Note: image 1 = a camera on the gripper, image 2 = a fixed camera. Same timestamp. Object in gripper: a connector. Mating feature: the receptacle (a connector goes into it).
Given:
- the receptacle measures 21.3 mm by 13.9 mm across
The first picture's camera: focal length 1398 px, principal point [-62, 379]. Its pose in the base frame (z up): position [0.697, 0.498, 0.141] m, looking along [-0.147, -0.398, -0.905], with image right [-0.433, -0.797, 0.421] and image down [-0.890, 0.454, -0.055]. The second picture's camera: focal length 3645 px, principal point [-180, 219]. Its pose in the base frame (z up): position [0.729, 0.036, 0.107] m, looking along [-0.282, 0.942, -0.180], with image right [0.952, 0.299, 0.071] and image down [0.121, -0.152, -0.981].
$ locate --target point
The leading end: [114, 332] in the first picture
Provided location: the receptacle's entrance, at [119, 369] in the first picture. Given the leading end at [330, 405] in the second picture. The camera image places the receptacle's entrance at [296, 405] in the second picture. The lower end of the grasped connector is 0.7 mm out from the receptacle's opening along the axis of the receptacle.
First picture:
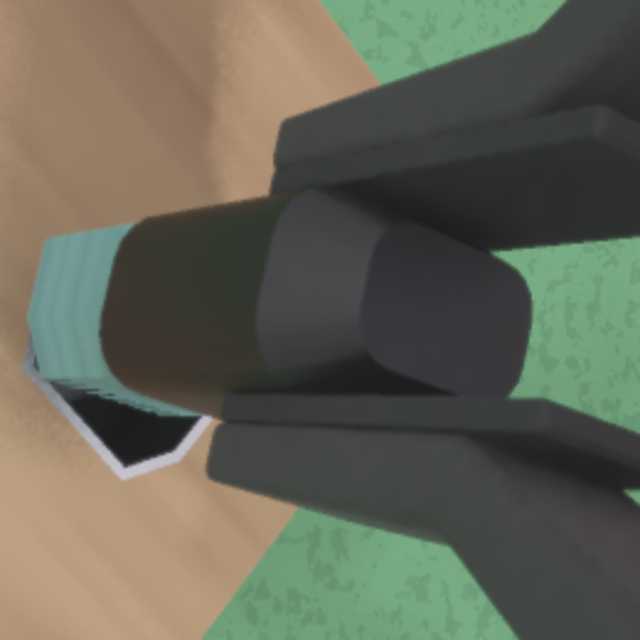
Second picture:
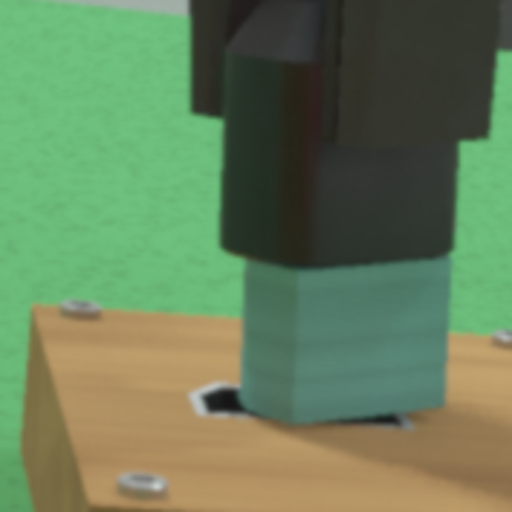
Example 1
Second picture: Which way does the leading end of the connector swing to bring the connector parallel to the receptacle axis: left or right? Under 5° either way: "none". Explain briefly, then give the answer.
Leading end at [330, 405]
20 mm back along its center line: [337, 224]
If it were straight, that would be at [348, 225]
The difference has a component of 10.5 px left
At about 9.34 px/mm, that's 10.5 / 9.34 = 1.1 mm
Its tail end leans asin(1.1 / 20) = 3° that way, so its leading end points right
Answer: none
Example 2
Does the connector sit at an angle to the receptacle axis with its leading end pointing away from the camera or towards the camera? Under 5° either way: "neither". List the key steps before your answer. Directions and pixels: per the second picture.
If it were straight, the connector would be seen about 77° from end-on
It's seen about 78° from end-on
Its tail end leans 78 - 77 = 1° away from the camera, so its leading end points towards the camera
Answer: neither
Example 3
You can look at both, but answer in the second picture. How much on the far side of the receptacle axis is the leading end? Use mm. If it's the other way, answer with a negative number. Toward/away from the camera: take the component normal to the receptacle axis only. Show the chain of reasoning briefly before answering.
The second picture: leading end at [330, 405], receptacle at [296, 405]
The first picture: leading end at [114, 332], receptacle at [119, 369]
Let g be the gap along the axis, d the offset away from the second picture's camera, and s the offset to the right in the second picture
s ≈ 3.6 mm
In the second picture it looks 0.4 mm out along the axis: 0.98 g + 0.22 d = 0.4
In the first picture it looks -0.1 mm out along the axis: 0.54 g - 0.73 d - 0.42 s = -0.1
Solving: g = 0.7 mm, d = -1.4 mm
Answer: -1.4
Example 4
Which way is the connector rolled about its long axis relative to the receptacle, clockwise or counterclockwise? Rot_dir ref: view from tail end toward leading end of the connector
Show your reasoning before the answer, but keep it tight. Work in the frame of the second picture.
Across its leading end, its midline runs from [253, 414] to [405, 396]
Matched to the receptacle, that would run from [234, 403] to [426, 406]
So it's rolled about 30° counterclockwise
Answer: Counterclockwise
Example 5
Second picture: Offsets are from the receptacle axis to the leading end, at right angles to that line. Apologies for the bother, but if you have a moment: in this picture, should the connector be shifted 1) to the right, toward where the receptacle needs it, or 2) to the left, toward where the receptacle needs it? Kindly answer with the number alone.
2
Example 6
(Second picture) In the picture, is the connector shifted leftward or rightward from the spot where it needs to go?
It's shifted rightward.
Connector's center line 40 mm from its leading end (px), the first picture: [401, 317]
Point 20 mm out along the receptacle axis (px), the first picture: [238, 356]
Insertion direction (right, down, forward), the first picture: [-0.42, 0.05, 0.91]
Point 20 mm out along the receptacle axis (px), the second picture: [314, 226]
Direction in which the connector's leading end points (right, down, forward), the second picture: [-0.02, 0.99, 0.16]
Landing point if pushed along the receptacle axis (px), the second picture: [329, 411]
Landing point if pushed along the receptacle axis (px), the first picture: [110, 333]
